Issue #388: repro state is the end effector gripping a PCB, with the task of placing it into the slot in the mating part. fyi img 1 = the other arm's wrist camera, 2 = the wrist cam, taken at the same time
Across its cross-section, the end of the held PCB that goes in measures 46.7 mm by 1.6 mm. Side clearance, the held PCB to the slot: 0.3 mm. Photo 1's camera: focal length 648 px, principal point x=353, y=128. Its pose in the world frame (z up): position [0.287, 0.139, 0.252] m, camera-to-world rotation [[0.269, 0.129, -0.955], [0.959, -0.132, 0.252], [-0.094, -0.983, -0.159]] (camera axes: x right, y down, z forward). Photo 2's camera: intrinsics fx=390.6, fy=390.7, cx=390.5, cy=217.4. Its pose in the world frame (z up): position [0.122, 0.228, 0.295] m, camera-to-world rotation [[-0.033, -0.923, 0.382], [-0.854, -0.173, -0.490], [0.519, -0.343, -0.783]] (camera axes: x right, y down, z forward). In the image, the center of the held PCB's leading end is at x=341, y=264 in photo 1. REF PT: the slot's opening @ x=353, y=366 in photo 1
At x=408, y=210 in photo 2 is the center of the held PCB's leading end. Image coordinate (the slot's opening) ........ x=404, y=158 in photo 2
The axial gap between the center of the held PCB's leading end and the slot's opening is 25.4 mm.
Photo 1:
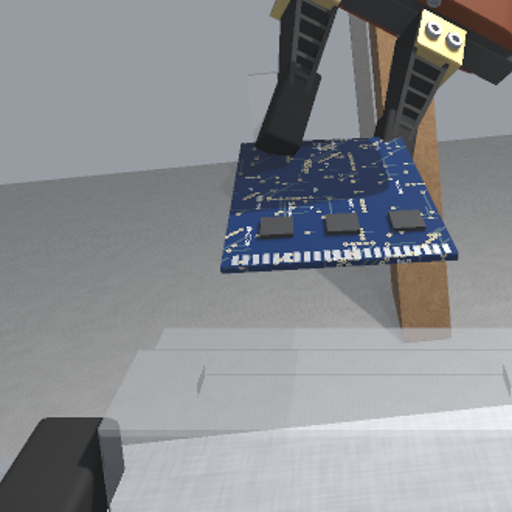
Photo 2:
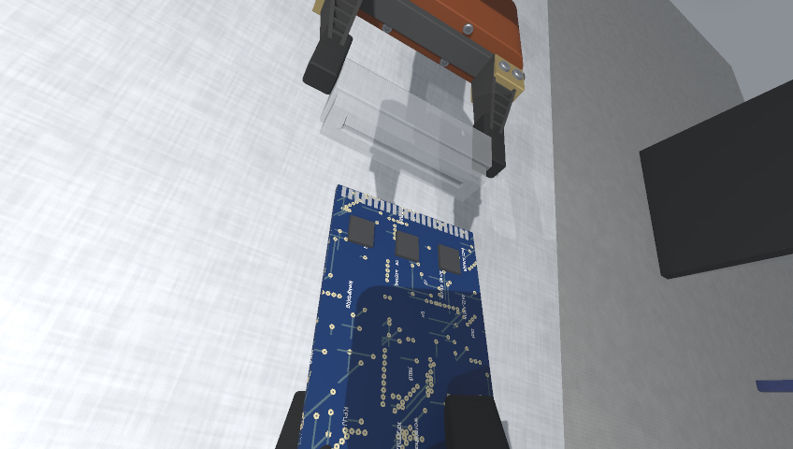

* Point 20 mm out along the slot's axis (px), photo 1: x=353, y=298
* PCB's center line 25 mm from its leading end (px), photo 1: x=332, y=206
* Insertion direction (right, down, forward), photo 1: [0.00, 0.29, -0.96]
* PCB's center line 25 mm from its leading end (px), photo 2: x=409, y=285
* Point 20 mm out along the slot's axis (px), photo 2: x=397, y=201
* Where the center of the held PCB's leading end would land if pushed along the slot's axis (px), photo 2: x=417, y=153
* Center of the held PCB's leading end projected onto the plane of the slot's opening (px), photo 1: x=338, y=342
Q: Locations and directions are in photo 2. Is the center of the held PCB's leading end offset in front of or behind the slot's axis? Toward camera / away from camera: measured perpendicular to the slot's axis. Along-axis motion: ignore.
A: In front
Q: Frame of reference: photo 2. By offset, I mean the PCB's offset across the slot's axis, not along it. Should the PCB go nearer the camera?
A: No
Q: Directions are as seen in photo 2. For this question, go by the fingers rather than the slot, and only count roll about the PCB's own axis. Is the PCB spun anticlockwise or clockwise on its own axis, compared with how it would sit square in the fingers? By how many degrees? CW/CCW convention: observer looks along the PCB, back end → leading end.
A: 28 deg clockwise
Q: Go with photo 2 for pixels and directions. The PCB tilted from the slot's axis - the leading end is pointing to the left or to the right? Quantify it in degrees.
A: 7 deg left
